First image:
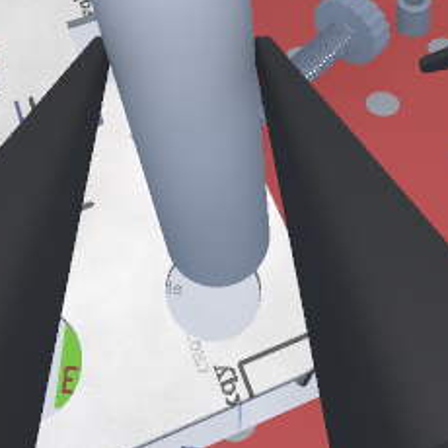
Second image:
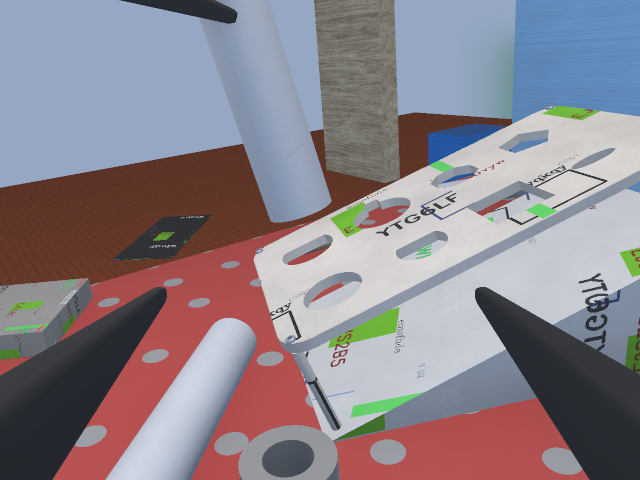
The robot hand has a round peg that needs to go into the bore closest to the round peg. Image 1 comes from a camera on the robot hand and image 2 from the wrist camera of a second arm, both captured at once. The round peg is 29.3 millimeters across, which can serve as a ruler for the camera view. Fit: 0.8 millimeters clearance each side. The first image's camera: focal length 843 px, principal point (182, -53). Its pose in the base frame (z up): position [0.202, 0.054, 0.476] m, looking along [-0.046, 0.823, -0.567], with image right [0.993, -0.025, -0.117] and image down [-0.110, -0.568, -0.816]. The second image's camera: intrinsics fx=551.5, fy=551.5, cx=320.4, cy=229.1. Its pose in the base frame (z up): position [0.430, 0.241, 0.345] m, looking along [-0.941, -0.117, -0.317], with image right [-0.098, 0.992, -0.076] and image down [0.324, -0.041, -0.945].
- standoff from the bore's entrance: 44 mm
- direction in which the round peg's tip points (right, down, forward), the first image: [0.11, 0.67, 0.74]
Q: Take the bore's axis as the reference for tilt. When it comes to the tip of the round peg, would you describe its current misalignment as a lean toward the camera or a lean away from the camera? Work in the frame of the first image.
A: Toward
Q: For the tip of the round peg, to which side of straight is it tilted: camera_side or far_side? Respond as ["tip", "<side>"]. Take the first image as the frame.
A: ["tip", "camera_side"]
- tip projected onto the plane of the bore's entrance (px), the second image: (337, 288)
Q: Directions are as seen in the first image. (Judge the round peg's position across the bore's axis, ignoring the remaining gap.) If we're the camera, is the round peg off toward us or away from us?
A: away from us
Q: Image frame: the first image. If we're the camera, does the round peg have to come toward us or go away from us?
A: toward us
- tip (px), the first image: (217, 234)
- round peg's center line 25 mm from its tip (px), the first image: (209, 194)
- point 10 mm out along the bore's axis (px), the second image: (324, 273)
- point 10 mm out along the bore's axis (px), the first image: (214, 280)
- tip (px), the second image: (300, 209)
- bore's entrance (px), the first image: (213, 289)
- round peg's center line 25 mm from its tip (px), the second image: (283, 157)
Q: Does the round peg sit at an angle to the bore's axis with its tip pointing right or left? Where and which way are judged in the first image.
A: right
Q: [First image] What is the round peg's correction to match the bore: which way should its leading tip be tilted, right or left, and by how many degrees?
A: Left, 7 degrees
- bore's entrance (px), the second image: (332, 290)
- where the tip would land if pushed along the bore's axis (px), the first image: (213, 280)
